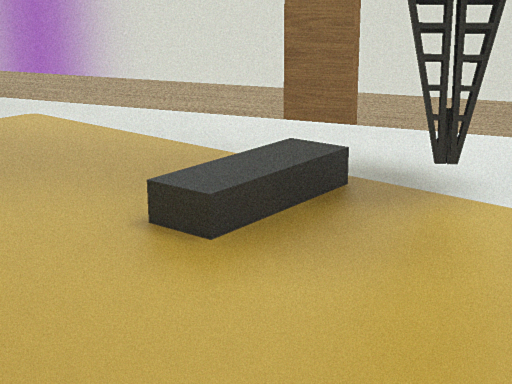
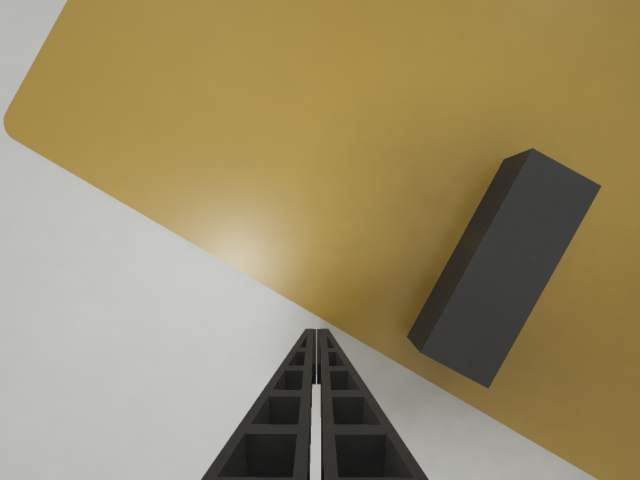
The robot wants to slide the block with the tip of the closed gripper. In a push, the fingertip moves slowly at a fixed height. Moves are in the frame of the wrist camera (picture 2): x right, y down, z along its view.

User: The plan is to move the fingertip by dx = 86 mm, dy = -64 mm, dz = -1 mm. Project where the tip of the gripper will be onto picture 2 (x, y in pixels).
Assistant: (533, 177)

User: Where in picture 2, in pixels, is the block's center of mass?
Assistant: (496, 267)

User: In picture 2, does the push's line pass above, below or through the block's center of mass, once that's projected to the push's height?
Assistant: Above it

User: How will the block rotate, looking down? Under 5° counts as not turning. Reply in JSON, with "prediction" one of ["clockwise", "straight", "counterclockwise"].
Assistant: {"prediction": "clockwise"}
